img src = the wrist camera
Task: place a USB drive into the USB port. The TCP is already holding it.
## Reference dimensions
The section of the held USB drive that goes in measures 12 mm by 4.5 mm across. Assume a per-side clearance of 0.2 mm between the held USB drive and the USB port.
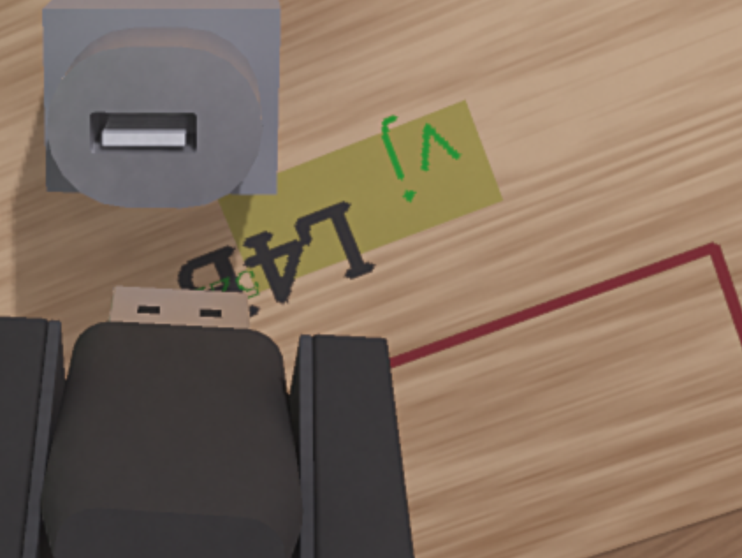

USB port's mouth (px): (143, 133)
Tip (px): (179, 312)
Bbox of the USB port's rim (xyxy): [89, 112, 197, 154]
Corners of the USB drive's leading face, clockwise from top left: (113, 284), (248, 292), (244, 339), (111, 331)
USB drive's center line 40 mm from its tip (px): (169, 538)
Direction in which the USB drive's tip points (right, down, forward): [0.08, -0.30, 0.95]
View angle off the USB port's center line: 12.5°
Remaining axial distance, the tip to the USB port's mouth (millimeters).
Hard to tell when looking along the axis: probably 32 to 50 mm. A look from the side would settle it.
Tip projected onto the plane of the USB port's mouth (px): (192, 196)
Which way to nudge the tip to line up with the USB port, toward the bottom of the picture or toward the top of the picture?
Up
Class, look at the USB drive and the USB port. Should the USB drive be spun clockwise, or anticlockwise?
anticlockwise
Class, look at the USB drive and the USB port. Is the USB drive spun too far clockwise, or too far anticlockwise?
clockwise
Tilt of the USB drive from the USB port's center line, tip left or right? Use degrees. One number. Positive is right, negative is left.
-1.3
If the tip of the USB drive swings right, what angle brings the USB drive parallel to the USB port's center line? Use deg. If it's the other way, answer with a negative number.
1.3
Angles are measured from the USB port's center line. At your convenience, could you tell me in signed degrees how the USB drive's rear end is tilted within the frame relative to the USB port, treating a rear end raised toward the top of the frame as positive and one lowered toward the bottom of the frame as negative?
-2.1°
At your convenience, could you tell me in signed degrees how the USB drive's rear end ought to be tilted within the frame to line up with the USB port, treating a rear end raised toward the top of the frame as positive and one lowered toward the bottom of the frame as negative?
+2.1°
